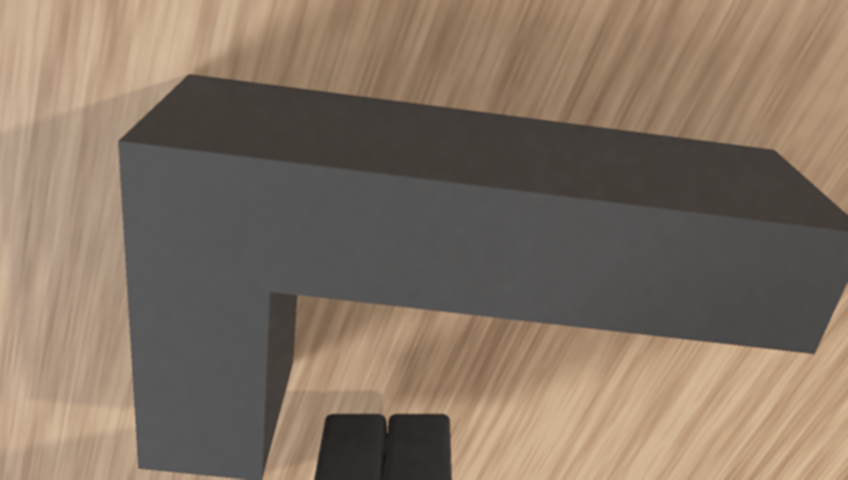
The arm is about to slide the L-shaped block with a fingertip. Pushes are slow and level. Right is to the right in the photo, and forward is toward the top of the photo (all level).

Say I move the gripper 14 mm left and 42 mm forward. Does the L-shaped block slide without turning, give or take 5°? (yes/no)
no

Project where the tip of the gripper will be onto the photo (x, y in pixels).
[270, 177]

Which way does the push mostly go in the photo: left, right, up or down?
up
